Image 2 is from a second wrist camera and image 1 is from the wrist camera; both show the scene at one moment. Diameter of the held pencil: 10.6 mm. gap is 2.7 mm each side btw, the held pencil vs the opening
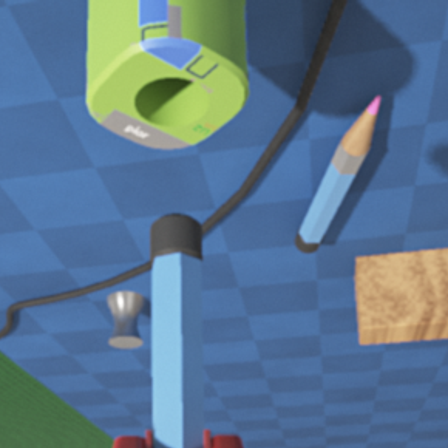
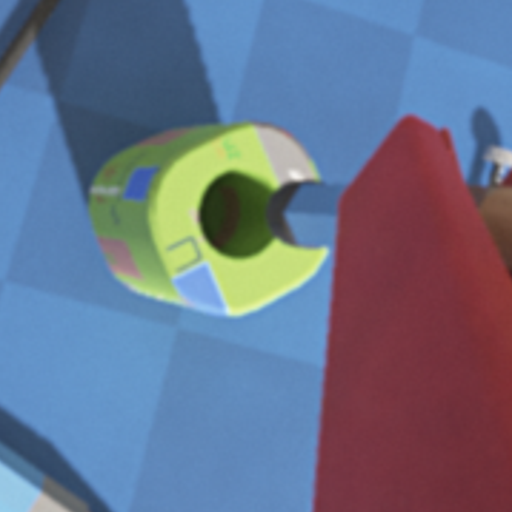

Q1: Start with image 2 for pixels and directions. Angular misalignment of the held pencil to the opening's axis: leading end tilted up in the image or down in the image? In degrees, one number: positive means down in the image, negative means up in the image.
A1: -0.1
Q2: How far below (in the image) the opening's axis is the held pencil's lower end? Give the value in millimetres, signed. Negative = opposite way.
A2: -1
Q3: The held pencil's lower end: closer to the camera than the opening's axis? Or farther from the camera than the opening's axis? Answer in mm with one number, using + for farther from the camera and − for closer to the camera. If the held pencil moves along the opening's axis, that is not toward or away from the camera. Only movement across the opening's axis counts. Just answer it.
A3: 0
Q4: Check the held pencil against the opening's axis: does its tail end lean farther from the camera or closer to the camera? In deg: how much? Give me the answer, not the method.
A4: 0.0°
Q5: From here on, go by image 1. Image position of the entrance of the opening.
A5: [171, 103]
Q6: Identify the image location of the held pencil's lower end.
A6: [176, 224]
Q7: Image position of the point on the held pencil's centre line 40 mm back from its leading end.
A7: [178, 413]
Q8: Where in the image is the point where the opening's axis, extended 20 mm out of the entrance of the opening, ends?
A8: [172, 186]
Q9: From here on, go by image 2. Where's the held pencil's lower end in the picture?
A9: [295, 213]
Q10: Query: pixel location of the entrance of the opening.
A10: [240, 213]
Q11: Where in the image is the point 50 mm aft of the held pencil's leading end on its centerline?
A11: [437, 223]
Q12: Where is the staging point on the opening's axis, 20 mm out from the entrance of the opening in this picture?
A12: [279, 216]
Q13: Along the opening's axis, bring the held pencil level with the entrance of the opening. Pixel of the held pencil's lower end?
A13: [237, 209]
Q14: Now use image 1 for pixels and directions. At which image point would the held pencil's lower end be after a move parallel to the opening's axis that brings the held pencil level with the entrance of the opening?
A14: [174, 104]
